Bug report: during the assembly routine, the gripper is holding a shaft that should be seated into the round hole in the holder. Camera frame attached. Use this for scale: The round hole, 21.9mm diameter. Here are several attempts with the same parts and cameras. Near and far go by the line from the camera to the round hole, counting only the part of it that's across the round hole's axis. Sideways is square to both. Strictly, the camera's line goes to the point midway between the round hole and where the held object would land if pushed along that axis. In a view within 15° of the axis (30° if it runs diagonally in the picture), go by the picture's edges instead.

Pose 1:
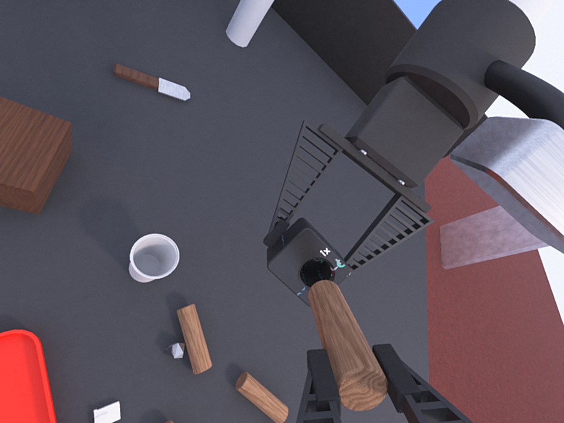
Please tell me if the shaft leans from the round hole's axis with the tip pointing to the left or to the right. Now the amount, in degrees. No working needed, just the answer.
0°
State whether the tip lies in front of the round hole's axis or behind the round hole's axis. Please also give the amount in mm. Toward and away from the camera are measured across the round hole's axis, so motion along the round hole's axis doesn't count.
0.0 mm
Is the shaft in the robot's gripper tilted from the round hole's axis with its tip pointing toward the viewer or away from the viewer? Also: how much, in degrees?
0°
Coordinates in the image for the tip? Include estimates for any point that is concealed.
[324, 294]

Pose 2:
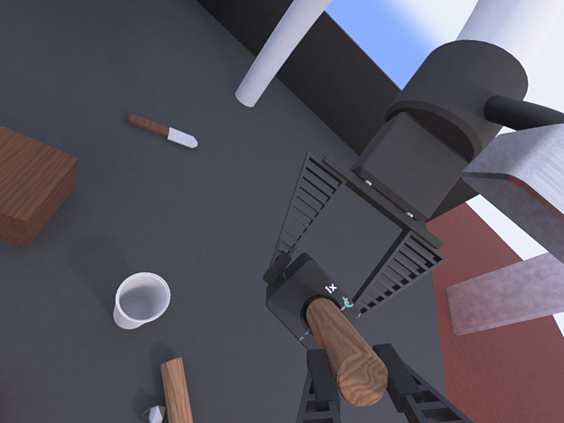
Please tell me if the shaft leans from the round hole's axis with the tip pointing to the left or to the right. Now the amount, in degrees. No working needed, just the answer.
left, 2°
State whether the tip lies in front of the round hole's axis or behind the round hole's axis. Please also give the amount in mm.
in front, 1.8 mm
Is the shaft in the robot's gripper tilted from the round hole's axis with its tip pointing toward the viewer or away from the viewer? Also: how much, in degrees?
away, 1°
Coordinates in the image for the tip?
[321, 313]

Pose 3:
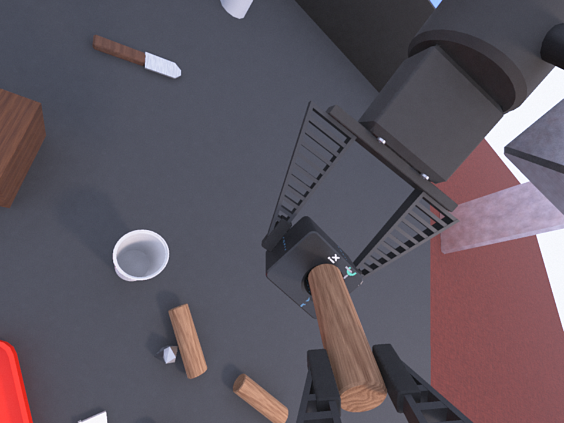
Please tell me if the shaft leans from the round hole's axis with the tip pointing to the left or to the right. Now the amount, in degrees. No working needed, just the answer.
right, 3°
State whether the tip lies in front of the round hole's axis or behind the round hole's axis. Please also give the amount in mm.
in front, 5.8 mm
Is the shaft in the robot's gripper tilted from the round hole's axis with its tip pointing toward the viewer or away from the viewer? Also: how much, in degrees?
toward, 10°
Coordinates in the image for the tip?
[324, 276]

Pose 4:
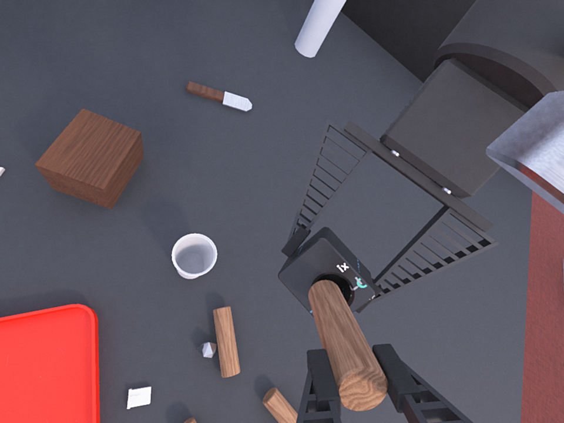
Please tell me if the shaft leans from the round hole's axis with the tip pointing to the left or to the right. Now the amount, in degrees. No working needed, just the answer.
left, 17°
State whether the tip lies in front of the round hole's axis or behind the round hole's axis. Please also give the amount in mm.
behind, 0.6 mm
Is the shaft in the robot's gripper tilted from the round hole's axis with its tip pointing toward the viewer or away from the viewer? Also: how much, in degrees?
toward, 1°
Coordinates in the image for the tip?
[324, 294]

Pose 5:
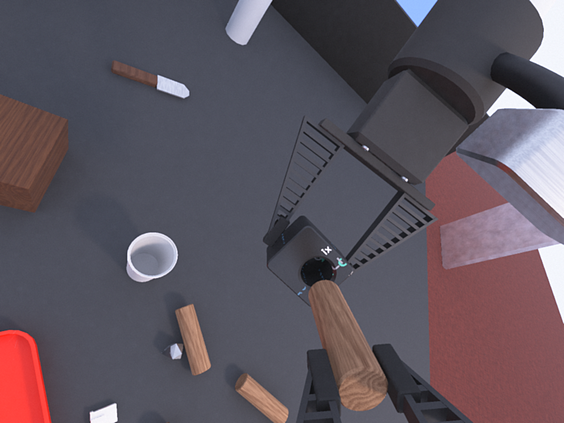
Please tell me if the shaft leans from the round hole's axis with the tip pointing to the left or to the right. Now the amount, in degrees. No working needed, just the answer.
0°
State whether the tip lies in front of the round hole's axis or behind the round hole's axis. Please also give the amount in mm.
behind, 2.5 mm
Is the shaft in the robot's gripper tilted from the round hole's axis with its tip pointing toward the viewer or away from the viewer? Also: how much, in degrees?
0°
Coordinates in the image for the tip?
[324, 294]

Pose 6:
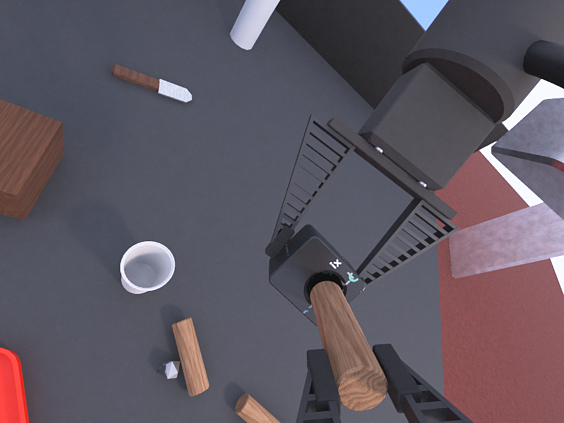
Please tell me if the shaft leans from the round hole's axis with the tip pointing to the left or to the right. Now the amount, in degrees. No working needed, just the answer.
0°
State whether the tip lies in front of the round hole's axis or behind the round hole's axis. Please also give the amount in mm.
behind, 2.5 mm
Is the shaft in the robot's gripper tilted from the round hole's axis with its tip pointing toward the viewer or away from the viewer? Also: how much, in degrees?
toward, 1°
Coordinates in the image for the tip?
[325, 295]

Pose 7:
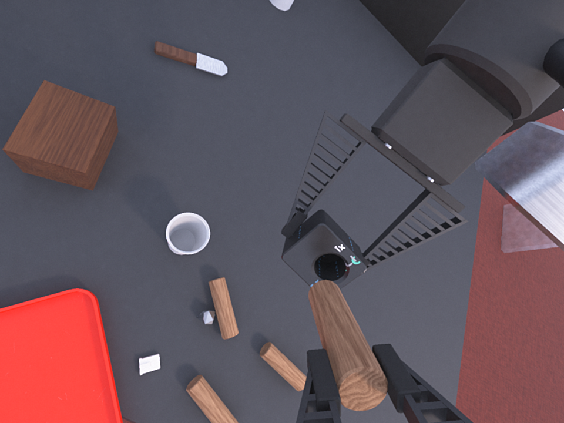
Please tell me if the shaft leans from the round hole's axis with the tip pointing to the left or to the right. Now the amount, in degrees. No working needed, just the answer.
left, 10°
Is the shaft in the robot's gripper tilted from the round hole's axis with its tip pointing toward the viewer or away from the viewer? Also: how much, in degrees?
away, 6°
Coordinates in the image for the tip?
[324, 294]

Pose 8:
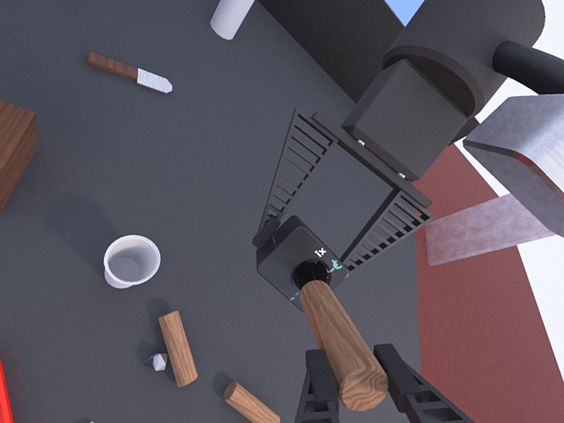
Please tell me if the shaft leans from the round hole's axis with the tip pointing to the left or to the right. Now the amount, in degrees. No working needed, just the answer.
left, 3°
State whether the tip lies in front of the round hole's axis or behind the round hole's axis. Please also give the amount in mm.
behind, 5.3 mm
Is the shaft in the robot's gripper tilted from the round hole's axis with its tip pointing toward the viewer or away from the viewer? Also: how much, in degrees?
toward, 1°
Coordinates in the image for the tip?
[314, 294]
